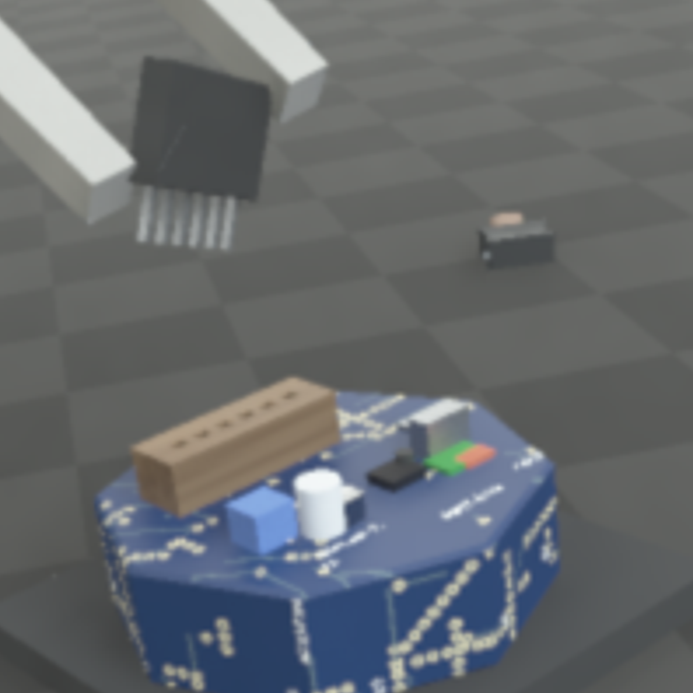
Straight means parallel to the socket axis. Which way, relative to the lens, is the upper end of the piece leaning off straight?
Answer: Away from the lens
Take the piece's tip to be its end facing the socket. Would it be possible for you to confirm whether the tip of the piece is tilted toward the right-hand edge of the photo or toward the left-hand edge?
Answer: It is tilted toward the left-hand edge.
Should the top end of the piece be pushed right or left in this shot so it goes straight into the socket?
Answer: Left.
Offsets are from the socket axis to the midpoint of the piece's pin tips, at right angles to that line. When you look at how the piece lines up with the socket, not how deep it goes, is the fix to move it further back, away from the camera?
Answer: No
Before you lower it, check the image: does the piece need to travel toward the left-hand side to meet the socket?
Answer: No
